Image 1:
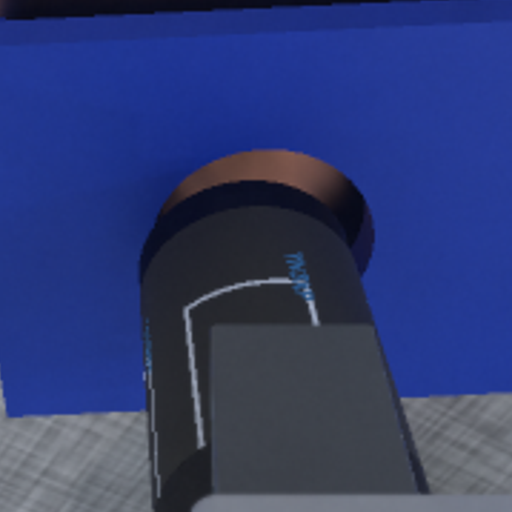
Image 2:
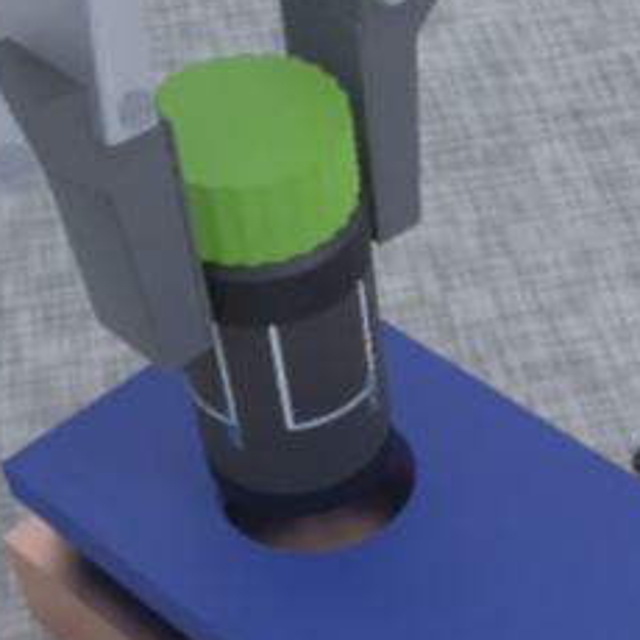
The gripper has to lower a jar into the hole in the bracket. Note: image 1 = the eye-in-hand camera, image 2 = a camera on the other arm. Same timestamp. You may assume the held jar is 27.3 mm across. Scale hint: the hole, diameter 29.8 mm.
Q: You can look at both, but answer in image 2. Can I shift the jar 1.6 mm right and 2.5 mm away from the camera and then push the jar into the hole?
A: No. That move goes the wrong way. Tilt the jar's rear end 4° away from the camera, pivoting on its leading end. Move the jar 1.6 mm right and 2.5 mm towards the camera. Then push it straight in.
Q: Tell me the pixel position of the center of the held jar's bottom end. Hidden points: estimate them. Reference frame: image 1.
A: (242, 256)
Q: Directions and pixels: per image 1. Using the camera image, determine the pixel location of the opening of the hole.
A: (263, 245)
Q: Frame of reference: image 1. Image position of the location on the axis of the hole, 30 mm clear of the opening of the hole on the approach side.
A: (288, 408)
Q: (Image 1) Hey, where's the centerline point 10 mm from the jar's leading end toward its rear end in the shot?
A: (252, 308)
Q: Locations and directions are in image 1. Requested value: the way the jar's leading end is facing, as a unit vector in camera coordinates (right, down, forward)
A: [-0.08, -0.53, 0.84]
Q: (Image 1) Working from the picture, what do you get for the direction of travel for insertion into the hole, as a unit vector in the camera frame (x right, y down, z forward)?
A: [-0.03, -0.50, 0.87]
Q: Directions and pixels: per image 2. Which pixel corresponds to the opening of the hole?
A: (316, 476)
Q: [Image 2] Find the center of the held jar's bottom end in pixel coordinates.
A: (301, 453)
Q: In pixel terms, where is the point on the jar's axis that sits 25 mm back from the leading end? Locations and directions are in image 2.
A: (280, 334)
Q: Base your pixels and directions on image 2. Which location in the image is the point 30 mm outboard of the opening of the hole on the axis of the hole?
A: (291, 324)
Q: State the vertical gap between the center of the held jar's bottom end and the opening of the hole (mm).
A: 2.6
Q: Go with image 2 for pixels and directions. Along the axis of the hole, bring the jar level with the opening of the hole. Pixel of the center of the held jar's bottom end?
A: (304, 466)
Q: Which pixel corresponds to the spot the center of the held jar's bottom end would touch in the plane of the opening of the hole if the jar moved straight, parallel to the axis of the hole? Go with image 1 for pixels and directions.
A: (240, 244)
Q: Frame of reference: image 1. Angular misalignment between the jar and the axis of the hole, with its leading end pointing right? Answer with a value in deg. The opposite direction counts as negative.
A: -2
